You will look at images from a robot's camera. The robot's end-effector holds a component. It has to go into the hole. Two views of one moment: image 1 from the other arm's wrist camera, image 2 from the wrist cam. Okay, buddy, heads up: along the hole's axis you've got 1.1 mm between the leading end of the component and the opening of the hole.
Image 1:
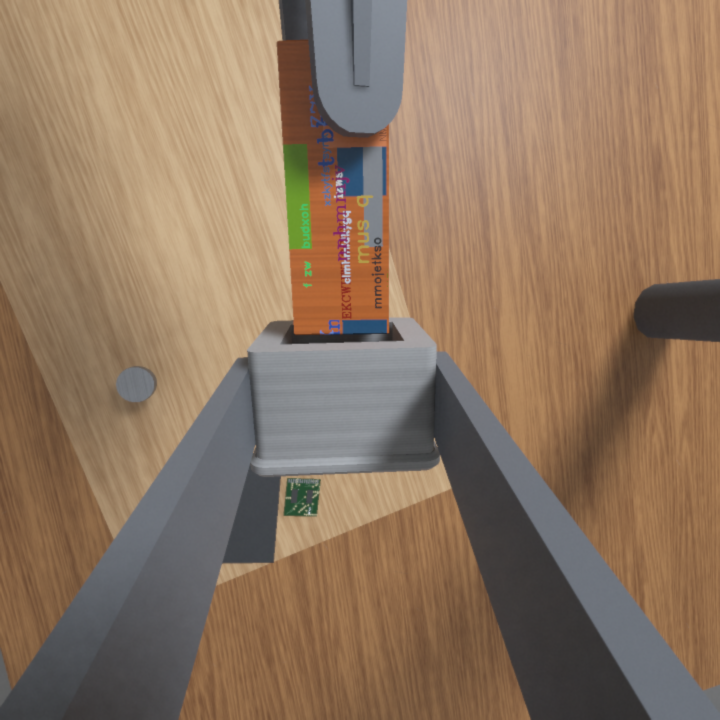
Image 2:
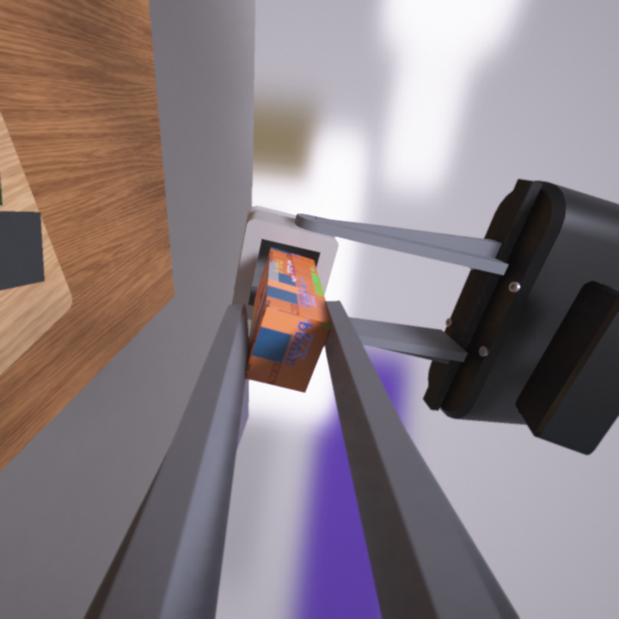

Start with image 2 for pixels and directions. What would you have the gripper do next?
Twist the component 5° anticlockwise, as seen from its tail end. Then slide it straight in.
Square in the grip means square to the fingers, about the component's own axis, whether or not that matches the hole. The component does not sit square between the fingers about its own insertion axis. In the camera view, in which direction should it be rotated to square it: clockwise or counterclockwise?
Counterclockwise
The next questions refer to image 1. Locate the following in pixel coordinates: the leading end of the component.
(344, 327)
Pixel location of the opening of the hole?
(342, 331)
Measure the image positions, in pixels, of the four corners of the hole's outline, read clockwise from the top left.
(290, 324), (392, 321), (404, 341), (279, 344)
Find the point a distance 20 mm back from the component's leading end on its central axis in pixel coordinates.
(341, 245)
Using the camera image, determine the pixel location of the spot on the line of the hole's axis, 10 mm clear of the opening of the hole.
(341, 292)
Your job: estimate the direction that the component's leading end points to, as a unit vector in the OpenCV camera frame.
[0.02, 0.96, 0.27]
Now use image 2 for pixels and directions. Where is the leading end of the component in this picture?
(283, 278)
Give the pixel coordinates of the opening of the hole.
(283, 279)
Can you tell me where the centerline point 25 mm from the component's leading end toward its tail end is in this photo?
(284, 301)
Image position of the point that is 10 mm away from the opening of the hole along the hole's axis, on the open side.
(283, 287)
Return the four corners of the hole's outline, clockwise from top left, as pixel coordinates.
(261, 238), (320, 252), (303, 316), (247, 304)
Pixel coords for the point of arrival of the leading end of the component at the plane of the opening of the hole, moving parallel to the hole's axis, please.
(283, 277)
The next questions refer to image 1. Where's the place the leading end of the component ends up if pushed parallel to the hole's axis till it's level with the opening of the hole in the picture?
(344, 331)
